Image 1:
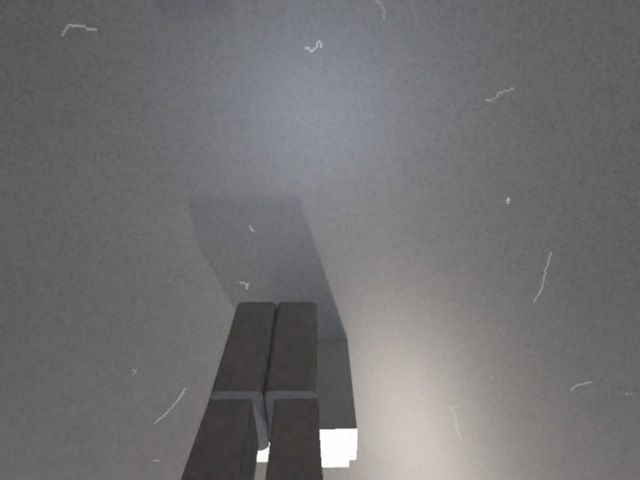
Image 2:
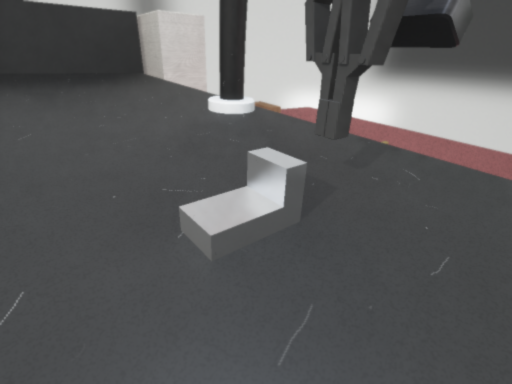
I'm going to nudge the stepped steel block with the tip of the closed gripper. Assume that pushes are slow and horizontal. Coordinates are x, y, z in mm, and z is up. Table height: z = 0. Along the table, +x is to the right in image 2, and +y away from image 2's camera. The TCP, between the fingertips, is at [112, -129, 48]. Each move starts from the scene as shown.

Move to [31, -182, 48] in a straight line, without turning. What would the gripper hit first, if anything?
Nothing

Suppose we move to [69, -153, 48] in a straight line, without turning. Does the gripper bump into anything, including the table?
No

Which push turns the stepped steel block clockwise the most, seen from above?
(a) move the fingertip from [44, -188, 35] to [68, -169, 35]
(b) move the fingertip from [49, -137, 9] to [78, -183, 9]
(b)

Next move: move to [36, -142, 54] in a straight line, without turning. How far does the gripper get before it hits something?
All the way

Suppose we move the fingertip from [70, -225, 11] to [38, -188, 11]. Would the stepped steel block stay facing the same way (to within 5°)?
No

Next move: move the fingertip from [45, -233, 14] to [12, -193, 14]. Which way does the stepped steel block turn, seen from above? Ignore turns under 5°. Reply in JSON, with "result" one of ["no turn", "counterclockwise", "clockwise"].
{"result": "clockwise"}

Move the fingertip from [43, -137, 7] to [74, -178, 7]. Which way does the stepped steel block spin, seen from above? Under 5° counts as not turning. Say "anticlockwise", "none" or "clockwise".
clockwise

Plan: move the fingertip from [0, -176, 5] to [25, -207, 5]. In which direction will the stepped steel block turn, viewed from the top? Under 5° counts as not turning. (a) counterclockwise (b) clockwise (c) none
a
